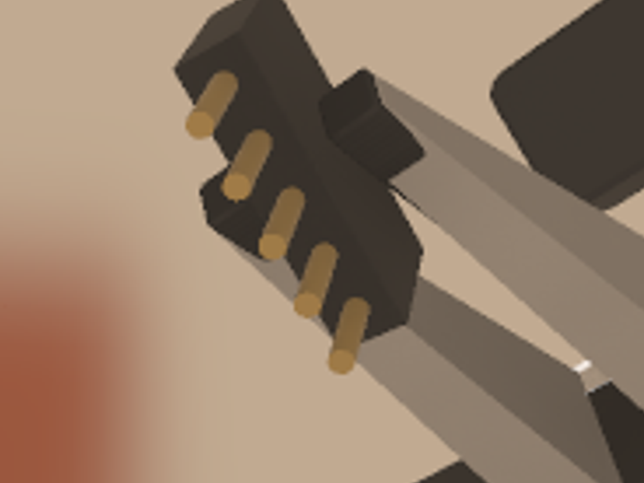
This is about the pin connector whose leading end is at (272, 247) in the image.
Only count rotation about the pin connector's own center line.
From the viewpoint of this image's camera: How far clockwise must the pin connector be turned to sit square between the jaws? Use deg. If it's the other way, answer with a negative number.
-8.3
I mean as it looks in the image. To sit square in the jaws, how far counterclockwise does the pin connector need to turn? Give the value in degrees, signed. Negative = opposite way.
8.3
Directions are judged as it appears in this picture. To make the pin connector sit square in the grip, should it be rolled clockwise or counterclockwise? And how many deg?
Counterclockwise, 8.3 deg
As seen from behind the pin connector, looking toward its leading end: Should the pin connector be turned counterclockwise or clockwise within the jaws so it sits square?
Clockwise
